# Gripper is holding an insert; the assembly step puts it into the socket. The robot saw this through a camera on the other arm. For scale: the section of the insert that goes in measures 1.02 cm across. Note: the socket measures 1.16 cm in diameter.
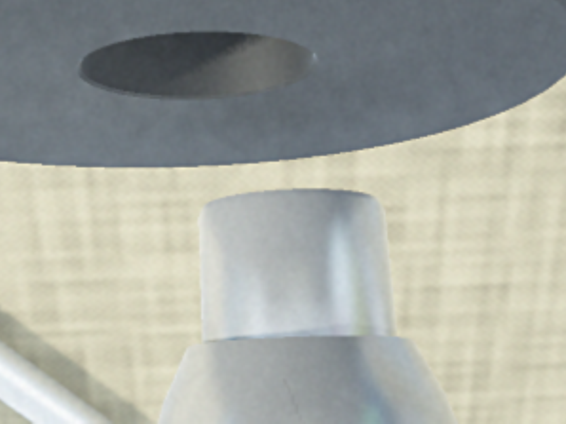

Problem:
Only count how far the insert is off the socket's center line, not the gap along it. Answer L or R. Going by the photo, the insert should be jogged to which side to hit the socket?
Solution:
L
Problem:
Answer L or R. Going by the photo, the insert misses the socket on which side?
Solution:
R
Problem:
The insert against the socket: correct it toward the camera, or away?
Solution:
toward the camera
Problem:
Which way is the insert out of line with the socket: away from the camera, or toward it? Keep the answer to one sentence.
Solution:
It is out of line away from the camera.
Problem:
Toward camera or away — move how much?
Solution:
10 mm toward the camera.
